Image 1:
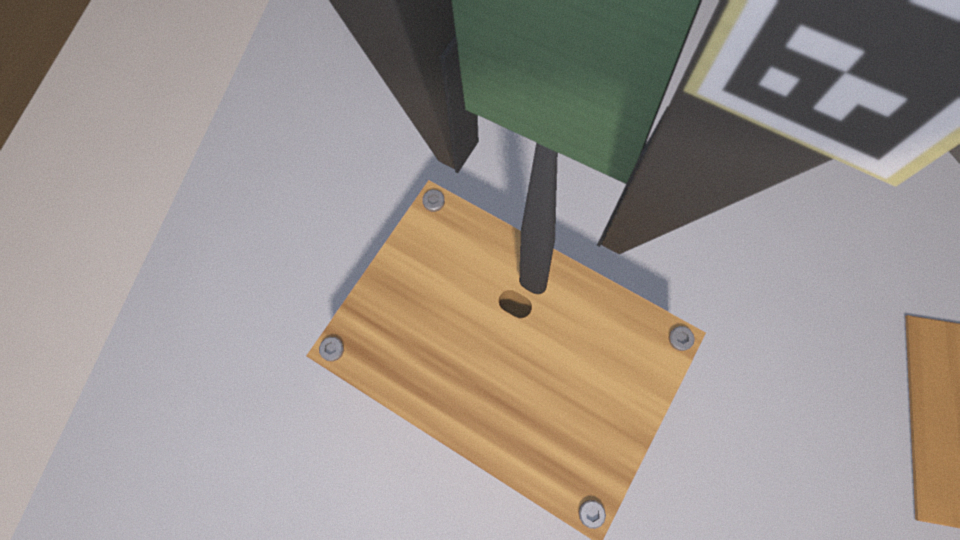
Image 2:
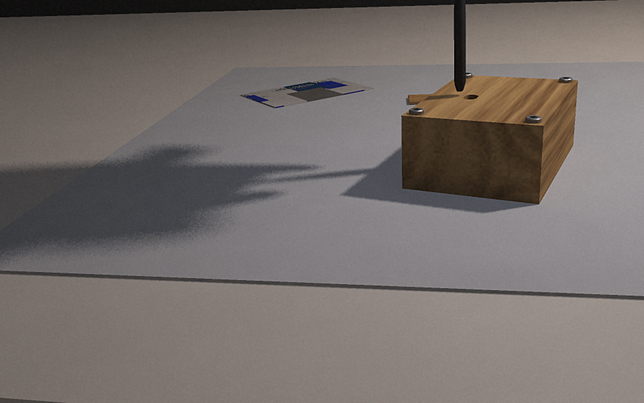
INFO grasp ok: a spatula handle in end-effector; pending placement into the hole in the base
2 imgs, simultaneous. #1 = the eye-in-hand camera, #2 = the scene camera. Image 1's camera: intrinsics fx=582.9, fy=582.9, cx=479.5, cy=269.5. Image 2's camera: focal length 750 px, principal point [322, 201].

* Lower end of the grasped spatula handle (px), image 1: [532, 287]
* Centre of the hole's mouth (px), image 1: [515, 304]
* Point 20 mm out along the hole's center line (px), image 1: [518, 284]
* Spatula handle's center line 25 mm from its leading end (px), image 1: [535, 256]
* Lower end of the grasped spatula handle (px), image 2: [460, 90]
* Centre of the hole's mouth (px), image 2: [470, 97]
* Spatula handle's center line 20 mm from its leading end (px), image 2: [459, 51]
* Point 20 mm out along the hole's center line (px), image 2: [471, 57]
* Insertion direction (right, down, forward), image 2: [0.05, 0.93, 0.36]
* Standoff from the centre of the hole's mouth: 2.6 mm
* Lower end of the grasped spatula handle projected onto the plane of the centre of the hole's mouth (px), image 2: [460, 95]
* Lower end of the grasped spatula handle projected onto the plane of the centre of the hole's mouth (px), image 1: [531, 290]
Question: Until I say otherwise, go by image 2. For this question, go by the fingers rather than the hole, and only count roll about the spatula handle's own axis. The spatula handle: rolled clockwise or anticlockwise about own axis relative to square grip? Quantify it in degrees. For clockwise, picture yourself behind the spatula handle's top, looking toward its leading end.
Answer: 0 degrees
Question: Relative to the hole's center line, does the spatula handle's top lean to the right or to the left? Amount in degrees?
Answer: Left, 1 degree
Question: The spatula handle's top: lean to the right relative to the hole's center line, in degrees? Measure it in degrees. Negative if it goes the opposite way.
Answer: -1
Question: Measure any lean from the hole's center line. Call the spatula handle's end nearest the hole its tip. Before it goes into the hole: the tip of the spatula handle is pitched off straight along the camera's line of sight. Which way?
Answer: Away from the lens
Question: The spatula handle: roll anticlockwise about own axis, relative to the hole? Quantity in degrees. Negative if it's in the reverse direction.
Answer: +1
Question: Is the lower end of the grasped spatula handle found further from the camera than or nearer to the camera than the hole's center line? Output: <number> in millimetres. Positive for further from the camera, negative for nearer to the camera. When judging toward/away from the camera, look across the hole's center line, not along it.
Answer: +3.7
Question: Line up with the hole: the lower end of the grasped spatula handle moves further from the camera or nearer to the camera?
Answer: Nearer
